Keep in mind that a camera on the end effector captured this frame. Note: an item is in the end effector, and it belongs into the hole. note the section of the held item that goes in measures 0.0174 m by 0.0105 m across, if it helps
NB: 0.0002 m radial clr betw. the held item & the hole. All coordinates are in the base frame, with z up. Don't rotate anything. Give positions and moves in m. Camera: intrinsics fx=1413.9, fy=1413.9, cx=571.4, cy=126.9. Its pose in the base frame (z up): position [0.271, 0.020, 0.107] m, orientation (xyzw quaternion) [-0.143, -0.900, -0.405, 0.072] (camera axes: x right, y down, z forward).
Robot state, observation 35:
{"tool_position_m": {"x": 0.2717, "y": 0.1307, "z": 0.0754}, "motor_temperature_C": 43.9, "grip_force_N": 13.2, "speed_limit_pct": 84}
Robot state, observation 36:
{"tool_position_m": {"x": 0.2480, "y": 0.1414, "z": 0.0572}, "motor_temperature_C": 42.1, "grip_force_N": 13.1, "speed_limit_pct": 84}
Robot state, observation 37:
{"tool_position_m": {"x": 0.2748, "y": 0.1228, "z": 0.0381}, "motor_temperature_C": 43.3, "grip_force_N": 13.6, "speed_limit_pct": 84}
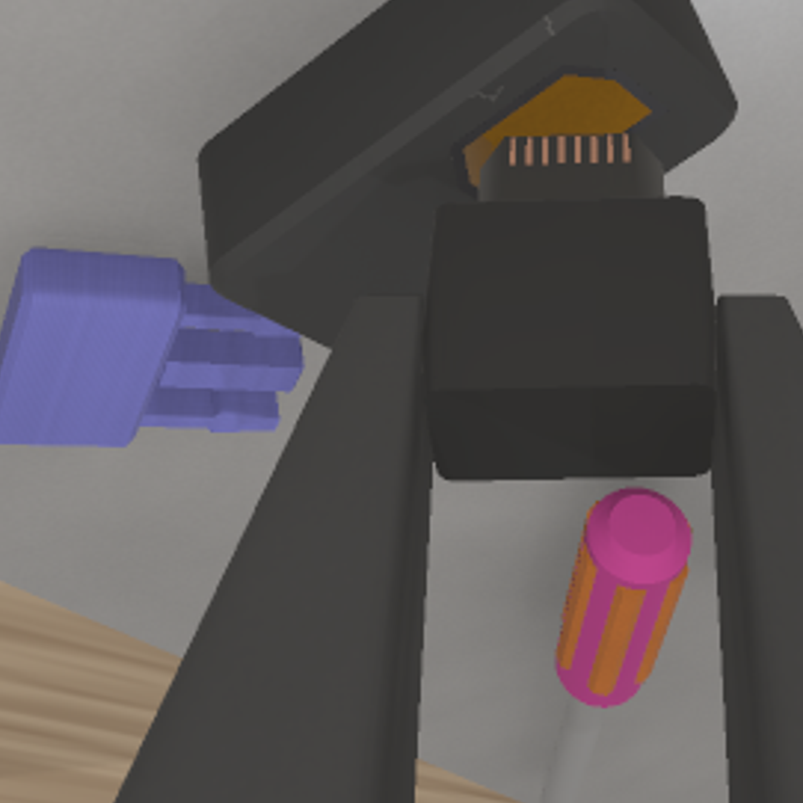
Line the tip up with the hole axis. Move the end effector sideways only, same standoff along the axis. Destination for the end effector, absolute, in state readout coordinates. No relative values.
{"x": 0.2759, "y": 0.1199, "z": 0.0381}

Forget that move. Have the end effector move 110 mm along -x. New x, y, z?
{"x": 0.1648, "y": 0.1228, "z": 0.0381}

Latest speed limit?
84%

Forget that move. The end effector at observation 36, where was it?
{"x": 0.2480, "y": 0.1414, "z": 0.0572}
